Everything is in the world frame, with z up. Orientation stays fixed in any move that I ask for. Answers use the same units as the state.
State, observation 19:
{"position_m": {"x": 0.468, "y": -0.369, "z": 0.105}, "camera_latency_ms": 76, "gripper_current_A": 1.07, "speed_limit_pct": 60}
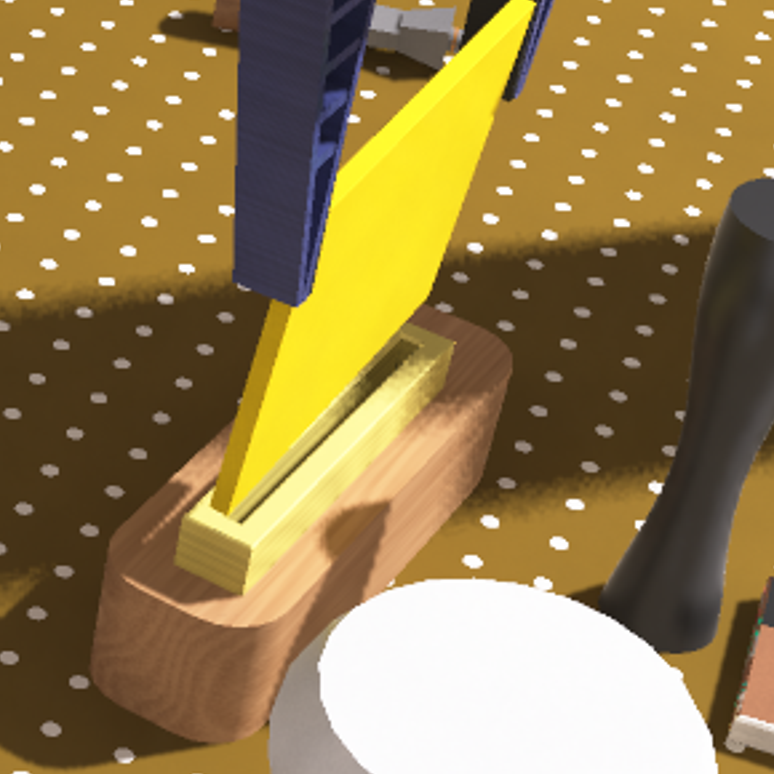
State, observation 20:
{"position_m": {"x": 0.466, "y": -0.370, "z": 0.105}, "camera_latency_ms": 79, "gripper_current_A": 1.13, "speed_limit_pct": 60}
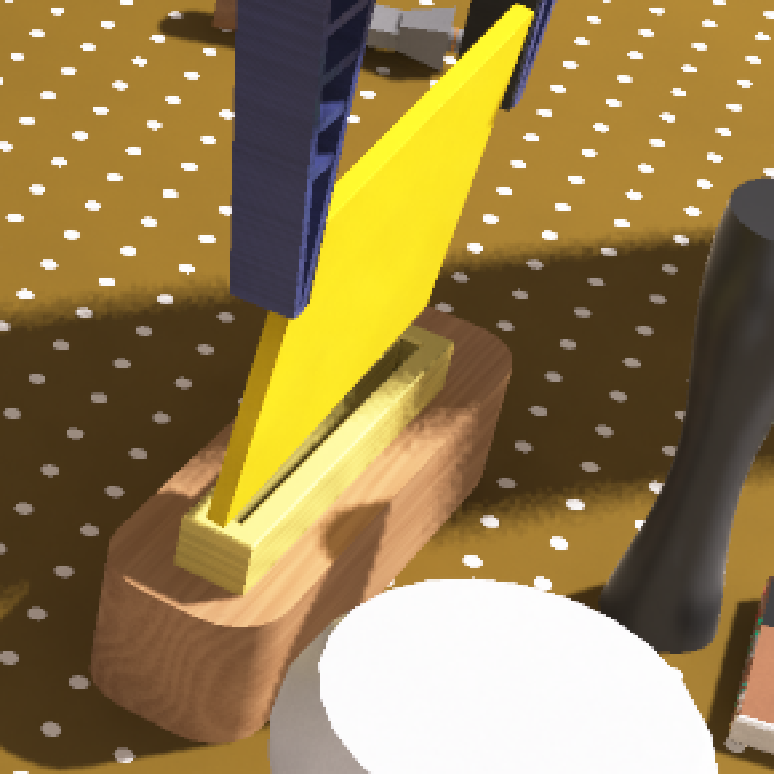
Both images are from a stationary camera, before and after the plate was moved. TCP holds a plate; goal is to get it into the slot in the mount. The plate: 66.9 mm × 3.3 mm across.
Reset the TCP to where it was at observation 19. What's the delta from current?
{"x": 0.002, "y": 0.001, "z": 0.000}

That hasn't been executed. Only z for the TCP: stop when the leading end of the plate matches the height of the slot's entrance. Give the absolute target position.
{"x": 0.466, "y": -0.370, "z": 0.083}
